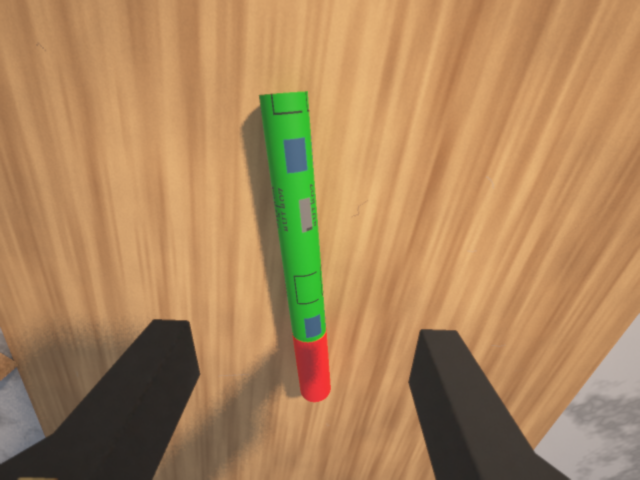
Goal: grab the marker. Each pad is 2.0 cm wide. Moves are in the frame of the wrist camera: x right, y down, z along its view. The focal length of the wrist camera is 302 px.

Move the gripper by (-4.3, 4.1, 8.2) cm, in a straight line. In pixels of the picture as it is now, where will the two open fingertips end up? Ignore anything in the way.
(179, 370) and (286, 374)

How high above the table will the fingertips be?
0.3 cm

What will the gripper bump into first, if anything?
The marker

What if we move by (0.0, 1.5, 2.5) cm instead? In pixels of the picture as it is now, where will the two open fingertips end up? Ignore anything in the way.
(224, 366) and (391, 373)
